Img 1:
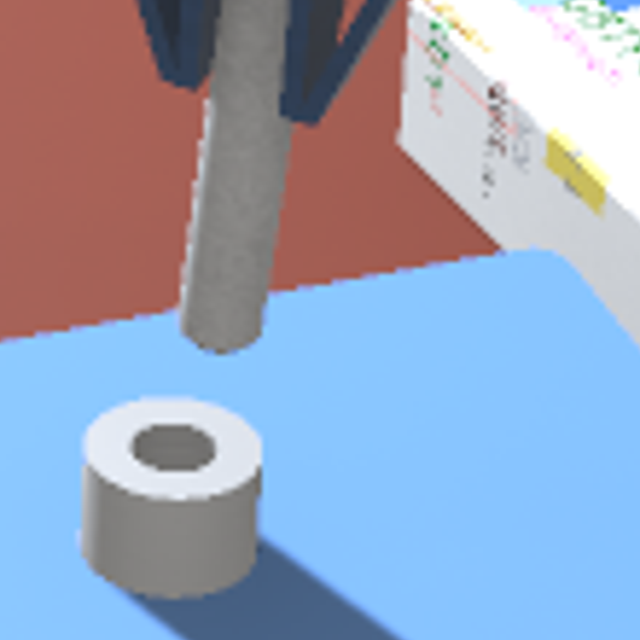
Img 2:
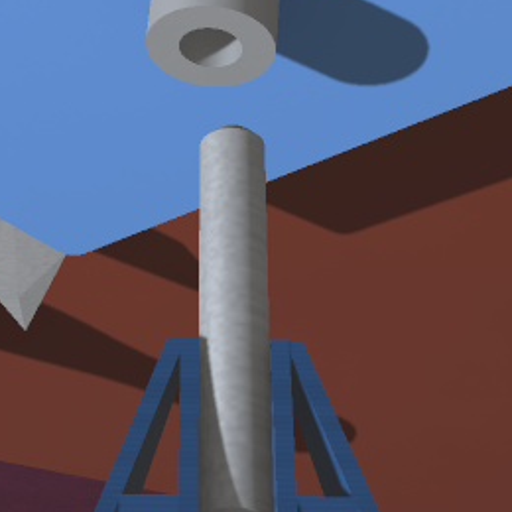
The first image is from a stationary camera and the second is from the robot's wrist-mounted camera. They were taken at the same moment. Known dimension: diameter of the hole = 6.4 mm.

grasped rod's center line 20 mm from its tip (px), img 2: (233,325)
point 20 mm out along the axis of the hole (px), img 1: (185,219)
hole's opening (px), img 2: (210,47)
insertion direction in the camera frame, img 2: [0.09, -0.83, 0.55]
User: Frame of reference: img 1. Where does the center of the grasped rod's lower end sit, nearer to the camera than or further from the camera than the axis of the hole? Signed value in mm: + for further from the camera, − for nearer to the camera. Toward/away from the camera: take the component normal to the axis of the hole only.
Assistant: -1.0
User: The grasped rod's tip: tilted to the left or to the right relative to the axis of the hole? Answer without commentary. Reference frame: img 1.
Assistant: left
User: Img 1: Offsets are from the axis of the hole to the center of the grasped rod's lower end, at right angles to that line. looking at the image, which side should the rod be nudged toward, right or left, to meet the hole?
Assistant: left
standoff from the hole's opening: 10.6 mm
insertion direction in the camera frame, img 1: [0.03, 0.84, 0.55]
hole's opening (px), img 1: (173,447)
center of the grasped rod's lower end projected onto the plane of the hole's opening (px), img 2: (239,50)
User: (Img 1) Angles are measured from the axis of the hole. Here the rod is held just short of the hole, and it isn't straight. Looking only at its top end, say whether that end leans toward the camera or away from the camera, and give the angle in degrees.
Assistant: Toward the camera, 2°
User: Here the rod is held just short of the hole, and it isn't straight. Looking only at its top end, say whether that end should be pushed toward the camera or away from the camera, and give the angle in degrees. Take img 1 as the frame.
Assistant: Away from the camera, 2°
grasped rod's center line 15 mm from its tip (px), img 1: (242,167)
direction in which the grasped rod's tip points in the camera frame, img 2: [0.01, -0.83, 0.55]
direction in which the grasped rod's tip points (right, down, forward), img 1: [-0.03, 0.81, 0.58]
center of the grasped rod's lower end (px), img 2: (232,137)
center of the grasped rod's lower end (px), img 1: (217,337)
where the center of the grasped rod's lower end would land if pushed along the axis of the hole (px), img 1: (210,457)
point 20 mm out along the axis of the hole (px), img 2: (193,218)
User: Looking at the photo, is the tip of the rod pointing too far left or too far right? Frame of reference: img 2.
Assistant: It's pointing too far left.
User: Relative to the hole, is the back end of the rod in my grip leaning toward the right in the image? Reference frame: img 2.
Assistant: Yes
